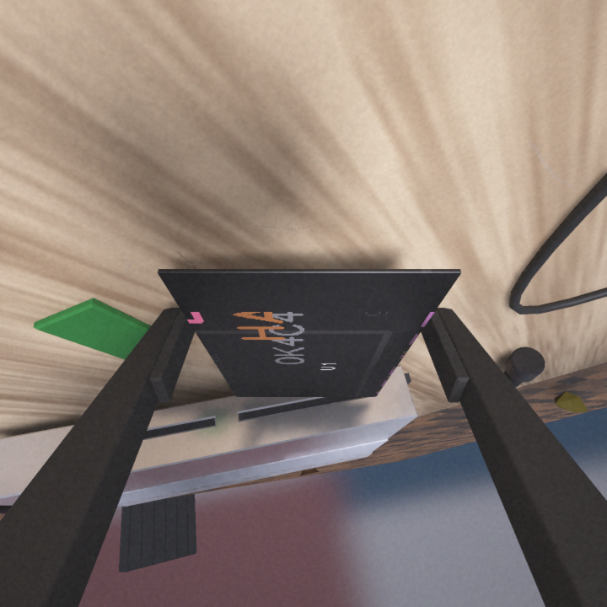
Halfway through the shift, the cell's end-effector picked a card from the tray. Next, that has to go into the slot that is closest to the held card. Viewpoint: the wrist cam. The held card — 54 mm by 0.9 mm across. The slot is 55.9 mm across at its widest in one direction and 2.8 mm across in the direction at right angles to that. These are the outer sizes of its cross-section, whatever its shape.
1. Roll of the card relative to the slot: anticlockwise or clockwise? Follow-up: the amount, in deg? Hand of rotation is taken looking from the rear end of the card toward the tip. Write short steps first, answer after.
Across its tip, its midline runs from x=240, y=395 to x=372, y=395
Matched to the slot, that would run from x=240, y=408 to x=370, y=383
So it's rolled about 11° clockwise
Answer: 11° clockwise
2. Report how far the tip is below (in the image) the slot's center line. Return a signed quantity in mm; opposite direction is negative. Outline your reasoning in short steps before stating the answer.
Tip at x=306, y=395, slot at x=307, y=403
Gap along the axis ≈ 6.3 mm
Pushed straight in, it lands at x=306, y=399
Its miss has a component of 3.6 px toward the top of the picture
Scale that way ≈ 2.51 px/mm
Offset = 3.6 / 2.51 = 1.4 mm
Answer: -1.4
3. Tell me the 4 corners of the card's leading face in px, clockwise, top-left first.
x=240, y=394, x=372, y=394, x=372, y=397, x=240, y=397
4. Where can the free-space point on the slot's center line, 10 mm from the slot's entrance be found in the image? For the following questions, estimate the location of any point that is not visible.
x=308, y=397
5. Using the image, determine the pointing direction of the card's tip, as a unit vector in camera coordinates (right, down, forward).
[0.00, 0.49, 0.87]
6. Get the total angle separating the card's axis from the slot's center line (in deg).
0
